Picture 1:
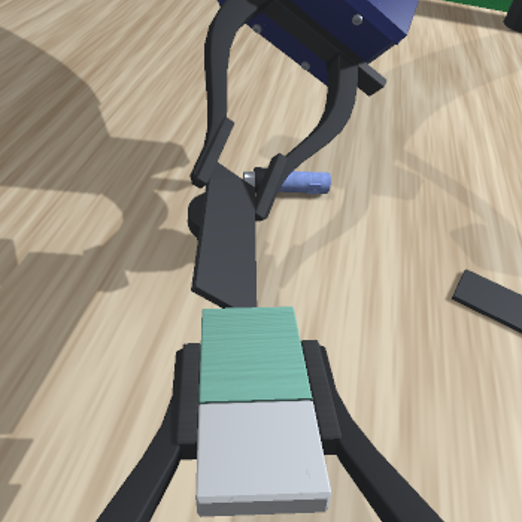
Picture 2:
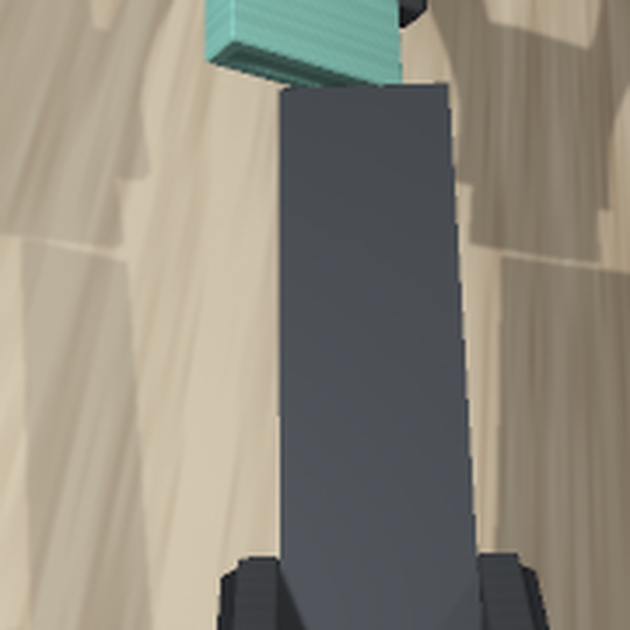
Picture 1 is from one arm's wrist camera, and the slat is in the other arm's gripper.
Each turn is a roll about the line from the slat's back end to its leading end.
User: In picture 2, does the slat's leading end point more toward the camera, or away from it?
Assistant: away

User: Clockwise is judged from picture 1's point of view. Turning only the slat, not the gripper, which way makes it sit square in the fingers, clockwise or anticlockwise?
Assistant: anticlockwise

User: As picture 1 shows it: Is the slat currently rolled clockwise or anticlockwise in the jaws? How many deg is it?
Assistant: clockwise, 2°
